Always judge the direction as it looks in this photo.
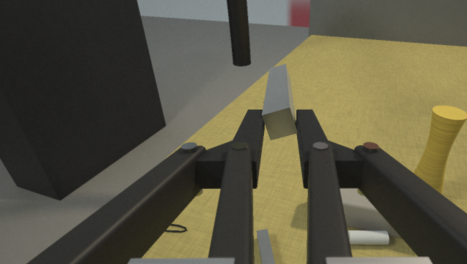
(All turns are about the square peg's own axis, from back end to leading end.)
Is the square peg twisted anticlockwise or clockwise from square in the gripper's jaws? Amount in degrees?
Anticlockwise, 17 degrees
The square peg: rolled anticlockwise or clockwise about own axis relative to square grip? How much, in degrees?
Anticlockwise, 17 degrees
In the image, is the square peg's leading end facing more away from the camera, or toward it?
Away
